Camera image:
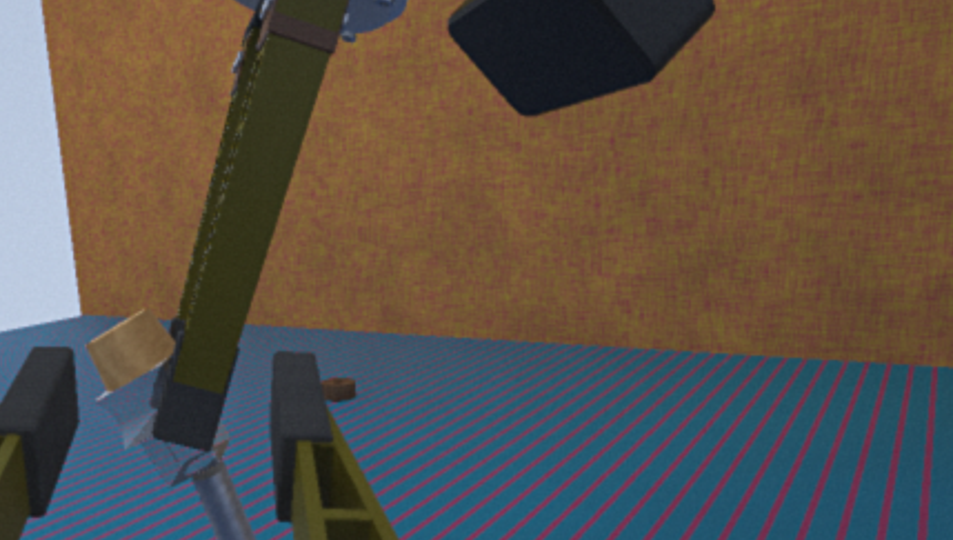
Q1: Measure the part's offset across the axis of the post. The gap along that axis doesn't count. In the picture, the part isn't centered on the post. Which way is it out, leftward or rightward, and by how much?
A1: Leftward, 1 mm

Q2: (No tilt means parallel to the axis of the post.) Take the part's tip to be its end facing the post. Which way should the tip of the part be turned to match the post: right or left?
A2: Left
